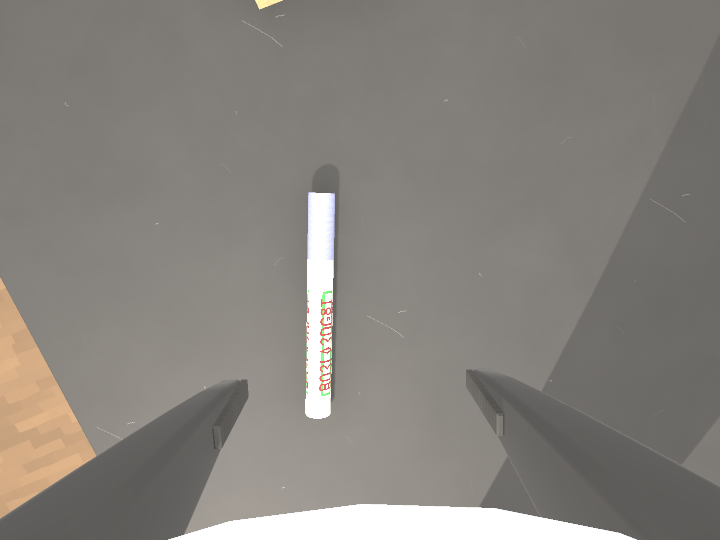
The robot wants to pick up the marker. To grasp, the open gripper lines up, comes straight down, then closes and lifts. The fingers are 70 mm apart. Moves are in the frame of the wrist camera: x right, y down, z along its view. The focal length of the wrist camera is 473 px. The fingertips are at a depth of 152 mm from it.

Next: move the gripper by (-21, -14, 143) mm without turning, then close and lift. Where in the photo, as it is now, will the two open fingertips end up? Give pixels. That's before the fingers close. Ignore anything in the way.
(268, 308) and (380, 303)

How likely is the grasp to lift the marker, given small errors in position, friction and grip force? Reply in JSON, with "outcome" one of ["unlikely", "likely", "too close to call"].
{"outcome": "too close to call"}

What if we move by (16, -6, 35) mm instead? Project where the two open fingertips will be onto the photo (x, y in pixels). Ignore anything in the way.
(308, 351) and (484, 343)

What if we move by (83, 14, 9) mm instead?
(498, 421) and (701, 411)

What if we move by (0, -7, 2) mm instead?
(251, 366) and (465, 356)

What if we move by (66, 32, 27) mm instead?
(438, 454) and (621, 445)
